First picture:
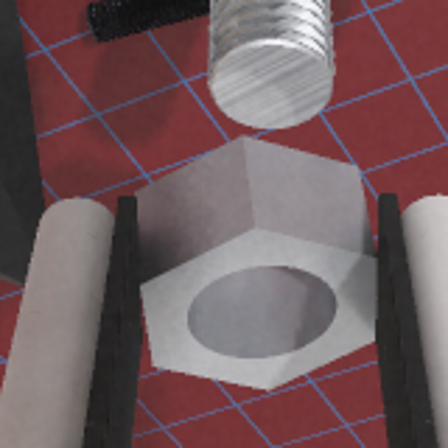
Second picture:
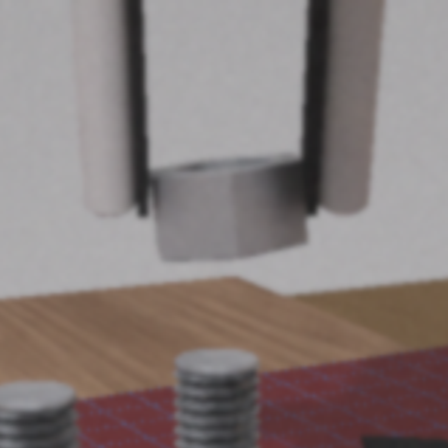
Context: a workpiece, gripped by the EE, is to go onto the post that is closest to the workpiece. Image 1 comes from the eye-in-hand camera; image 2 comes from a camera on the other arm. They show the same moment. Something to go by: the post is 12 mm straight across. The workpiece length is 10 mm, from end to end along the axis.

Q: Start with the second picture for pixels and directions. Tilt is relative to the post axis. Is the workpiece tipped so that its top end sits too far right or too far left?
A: left
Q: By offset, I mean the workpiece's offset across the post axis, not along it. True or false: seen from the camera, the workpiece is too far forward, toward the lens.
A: False
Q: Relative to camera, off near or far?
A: Far
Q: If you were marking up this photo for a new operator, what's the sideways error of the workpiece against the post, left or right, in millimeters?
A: Right, 2.1 mm
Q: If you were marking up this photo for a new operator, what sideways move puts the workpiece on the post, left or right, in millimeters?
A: Left, 2.1 mm
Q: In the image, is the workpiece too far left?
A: No
